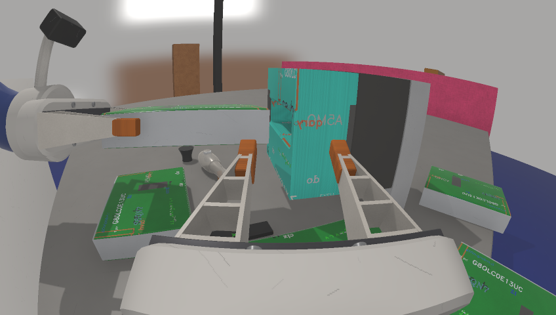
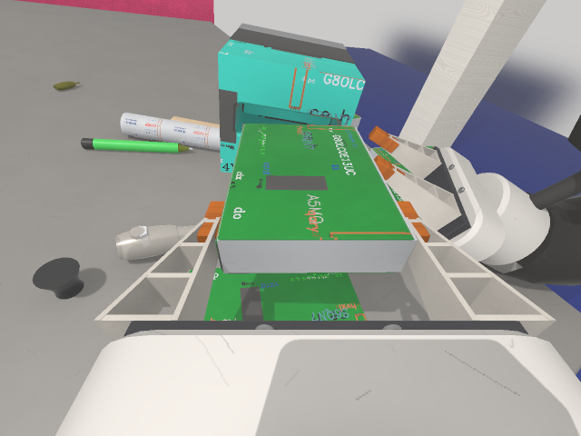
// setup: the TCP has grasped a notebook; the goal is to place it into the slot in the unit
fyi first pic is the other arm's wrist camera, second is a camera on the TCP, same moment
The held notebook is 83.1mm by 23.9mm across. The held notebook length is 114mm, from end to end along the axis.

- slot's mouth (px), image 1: [278, 118]
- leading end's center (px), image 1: [258, 120]
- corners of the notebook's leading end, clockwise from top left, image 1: [251, 105], [269, 109], [268, 144], [250, 127]
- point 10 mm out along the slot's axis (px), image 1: [266, 118]
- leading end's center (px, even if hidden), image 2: [299, 139]
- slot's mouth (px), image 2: [287, 127]
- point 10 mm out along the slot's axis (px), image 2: [287, 133]
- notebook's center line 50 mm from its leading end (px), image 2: [304, 176]
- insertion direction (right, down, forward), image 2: [0.01, -0.69, 0.72]
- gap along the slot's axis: 18.5 mm
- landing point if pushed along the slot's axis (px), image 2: [298, 129]
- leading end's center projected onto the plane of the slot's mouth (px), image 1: [280, 120]

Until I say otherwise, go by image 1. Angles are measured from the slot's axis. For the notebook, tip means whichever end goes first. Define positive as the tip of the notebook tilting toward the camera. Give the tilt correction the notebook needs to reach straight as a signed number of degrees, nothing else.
3

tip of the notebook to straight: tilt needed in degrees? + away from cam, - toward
-3°

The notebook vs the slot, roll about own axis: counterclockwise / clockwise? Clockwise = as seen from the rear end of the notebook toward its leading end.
counterclockwise

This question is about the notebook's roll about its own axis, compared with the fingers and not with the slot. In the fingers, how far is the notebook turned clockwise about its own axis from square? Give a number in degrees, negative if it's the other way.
2

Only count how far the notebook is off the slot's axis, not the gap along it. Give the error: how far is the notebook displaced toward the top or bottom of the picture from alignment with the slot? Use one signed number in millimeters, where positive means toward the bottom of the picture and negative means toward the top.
+1.5 mm

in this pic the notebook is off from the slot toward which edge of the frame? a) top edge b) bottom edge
b

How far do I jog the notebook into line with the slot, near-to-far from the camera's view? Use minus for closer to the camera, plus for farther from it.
+8.5 mm

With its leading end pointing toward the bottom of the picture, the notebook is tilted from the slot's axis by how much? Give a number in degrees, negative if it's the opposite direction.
2

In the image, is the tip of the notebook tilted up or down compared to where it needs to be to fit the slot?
down

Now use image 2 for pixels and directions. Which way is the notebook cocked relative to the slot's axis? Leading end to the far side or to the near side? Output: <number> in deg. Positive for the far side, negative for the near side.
2
